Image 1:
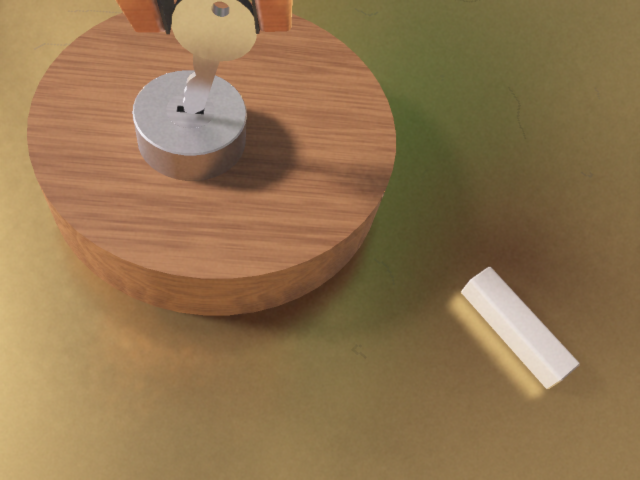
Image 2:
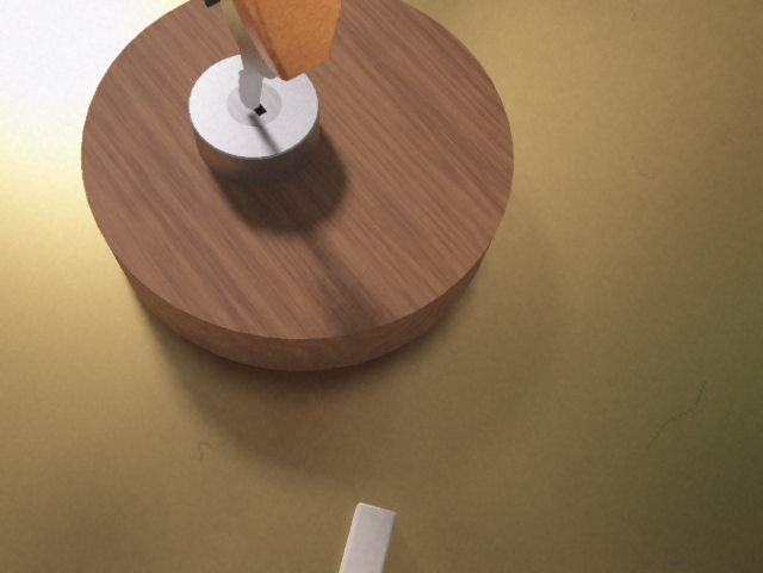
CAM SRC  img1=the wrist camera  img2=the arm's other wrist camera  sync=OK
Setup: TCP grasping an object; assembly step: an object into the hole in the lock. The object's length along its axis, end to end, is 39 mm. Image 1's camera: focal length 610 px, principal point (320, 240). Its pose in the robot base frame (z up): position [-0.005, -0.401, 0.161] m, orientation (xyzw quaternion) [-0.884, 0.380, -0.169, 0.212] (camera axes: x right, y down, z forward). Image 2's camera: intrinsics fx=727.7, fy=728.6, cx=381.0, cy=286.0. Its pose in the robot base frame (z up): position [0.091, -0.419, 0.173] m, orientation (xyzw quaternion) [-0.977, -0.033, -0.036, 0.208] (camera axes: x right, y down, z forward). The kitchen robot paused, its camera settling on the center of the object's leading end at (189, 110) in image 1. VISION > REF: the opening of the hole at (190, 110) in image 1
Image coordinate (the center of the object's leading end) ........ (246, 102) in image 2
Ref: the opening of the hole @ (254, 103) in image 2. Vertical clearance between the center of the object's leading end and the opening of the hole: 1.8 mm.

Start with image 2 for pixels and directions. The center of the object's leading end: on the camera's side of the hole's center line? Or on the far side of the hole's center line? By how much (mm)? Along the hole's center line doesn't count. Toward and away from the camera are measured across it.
0.9 mm to the camera's side

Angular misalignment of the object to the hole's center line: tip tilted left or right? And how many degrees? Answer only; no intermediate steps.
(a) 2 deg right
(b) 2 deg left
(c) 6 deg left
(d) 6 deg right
c

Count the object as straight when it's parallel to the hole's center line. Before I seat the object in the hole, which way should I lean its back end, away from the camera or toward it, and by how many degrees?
Away from the camera, by 12 degrees.

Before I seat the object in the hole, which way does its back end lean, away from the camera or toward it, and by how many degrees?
Toward the camera, by 12 degrees.
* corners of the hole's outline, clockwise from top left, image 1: (177, 105), (204, 108), (203, 114), (176, 112)
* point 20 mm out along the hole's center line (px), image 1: (187, 52)
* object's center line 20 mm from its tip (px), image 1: (205, 56)
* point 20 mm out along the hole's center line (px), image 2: (246, 42)
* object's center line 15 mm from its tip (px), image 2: (250, 68)
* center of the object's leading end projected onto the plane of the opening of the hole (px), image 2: (247, 107)
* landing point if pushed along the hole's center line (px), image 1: (189, 115)

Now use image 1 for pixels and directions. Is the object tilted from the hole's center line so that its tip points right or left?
left

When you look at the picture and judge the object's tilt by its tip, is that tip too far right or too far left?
The tip is too far left.
